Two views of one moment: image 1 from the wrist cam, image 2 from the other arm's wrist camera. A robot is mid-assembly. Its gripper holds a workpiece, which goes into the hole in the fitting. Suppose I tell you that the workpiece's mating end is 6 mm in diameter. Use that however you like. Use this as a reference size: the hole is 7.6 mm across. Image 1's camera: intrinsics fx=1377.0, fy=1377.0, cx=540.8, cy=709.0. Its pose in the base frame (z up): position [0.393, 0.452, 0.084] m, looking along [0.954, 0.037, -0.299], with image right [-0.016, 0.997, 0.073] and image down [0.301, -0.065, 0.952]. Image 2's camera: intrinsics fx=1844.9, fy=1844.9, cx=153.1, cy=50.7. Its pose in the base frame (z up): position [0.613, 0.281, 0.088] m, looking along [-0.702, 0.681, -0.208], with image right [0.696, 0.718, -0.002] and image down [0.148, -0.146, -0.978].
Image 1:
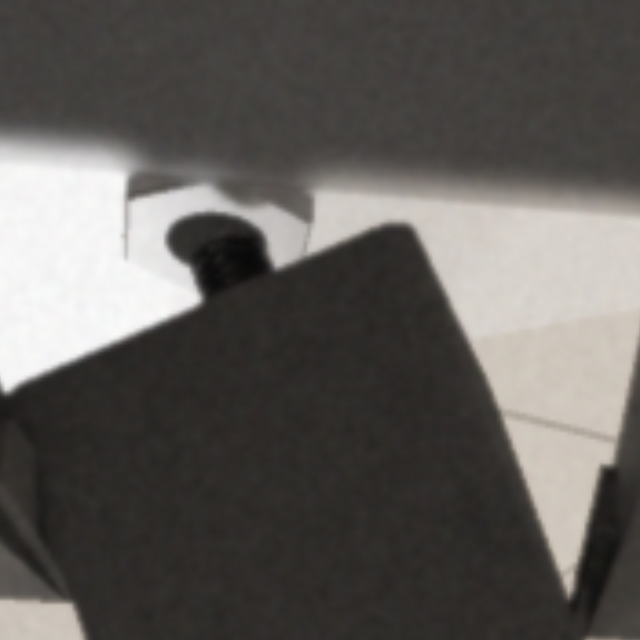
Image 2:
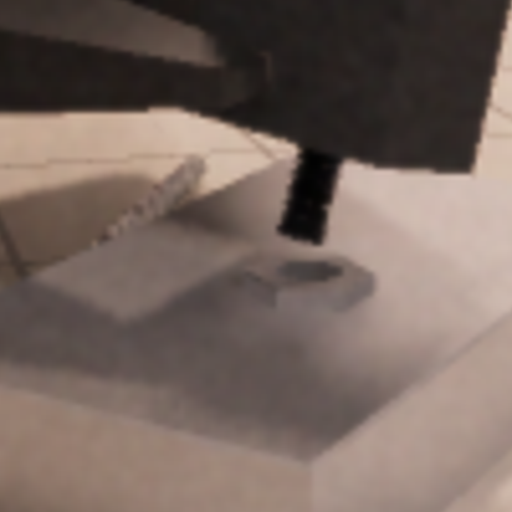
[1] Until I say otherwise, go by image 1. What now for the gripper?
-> Tilt the workpiece's back end 16° to the left, pivoting on its tip. Shift the workpiece 1 mm to the left and 3 mm further from the camera. Then guide it straight in.
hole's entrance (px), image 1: (216, 244)
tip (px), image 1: (227, 255)
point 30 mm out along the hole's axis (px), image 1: (218, 621)
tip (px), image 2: (300, 238)
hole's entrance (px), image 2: (309, 270)
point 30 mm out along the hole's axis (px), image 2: (313, 14)
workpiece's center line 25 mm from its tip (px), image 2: (351, 29)
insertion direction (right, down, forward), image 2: [0.00, 0.98, 0.21]
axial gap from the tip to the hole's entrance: 3 mm
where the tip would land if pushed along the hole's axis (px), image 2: (299, 262)
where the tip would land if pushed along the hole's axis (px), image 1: (227, 220)
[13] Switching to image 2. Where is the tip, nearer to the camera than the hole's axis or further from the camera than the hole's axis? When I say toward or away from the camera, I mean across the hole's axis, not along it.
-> further
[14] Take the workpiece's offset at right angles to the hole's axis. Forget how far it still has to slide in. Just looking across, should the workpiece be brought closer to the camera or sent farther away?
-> closer
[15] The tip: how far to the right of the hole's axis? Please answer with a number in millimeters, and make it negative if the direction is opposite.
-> -1
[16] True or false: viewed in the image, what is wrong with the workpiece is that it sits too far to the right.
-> False
